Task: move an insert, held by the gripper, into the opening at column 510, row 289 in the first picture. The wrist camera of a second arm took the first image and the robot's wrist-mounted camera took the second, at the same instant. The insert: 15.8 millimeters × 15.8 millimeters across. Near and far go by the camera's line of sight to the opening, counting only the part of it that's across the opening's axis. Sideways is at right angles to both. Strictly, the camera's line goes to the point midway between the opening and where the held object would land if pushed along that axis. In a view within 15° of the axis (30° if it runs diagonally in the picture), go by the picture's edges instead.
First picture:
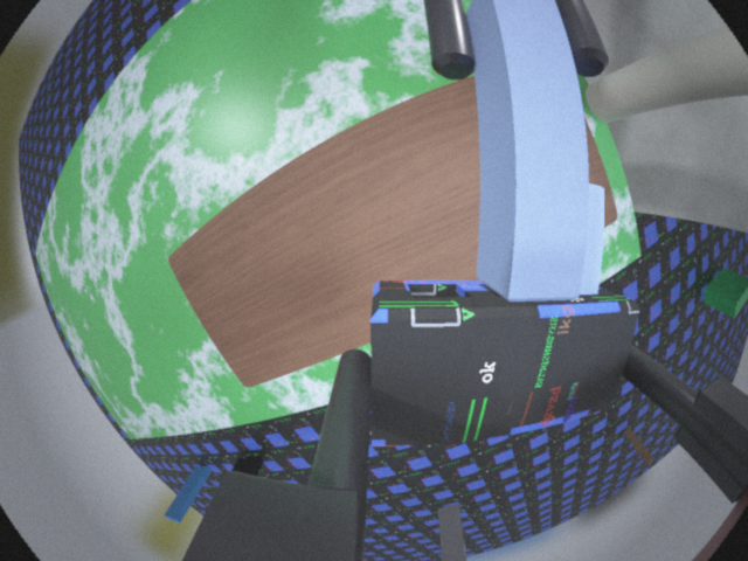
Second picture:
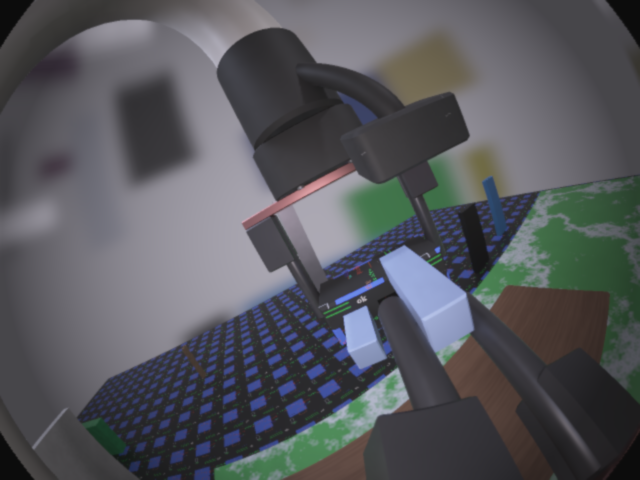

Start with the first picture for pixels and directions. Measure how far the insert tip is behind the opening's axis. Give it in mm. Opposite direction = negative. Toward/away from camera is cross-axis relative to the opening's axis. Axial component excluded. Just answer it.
-29.4
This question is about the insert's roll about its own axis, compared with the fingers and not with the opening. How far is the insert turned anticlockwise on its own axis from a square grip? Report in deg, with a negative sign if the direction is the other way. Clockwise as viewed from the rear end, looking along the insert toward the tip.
29
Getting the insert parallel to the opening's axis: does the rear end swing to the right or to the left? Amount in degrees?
left, 1°
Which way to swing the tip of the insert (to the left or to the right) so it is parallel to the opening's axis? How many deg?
right, 1°
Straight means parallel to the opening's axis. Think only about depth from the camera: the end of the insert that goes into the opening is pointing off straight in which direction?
Away from the camera
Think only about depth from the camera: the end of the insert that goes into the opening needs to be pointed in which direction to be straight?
Toward the camera
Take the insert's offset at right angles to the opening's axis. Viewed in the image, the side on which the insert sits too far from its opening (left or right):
Right
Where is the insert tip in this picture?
[524, 289]
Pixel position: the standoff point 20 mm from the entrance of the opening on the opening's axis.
[514, 223]
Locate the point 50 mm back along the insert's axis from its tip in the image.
[519, 51]
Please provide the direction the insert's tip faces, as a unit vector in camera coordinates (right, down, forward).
[0.00, 0.97, 0.24]
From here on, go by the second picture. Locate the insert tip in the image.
[397, 263]
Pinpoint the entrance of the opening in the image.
[393, 304]
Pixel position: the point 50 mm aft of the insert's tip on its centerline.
[432, 303]
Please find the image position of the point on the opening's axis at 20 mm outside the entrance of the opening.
[402, 321]
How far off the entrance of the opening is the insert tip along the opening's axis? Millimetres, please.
6.5 mm
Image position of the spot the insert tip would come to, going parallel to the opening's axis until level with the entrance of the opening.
[393, 260]
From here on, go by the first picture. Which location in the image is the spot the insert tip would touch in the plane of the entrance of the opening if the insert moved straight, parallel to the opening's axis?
[520, 321]
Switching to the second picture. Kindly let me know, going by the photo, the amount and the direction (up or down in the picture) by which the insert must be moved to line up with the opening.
Down, 29.5 mm
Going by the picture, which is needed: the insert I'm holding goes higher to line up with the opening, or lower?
lower
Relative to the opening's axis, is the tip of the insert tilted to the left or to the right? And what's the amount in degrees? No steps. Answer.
right, 1°
